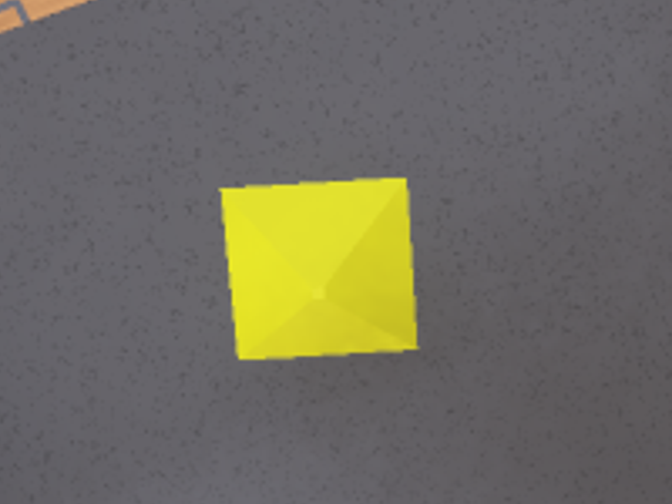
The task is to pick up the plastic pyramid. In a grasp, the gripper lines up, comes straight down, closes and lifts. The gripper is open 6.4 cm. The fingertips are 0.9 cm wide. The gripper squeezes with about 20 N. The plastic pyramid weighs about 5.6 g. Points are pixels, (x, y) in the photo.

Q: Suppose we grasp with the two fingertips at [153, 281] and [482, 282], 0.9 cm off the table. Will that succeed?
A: No
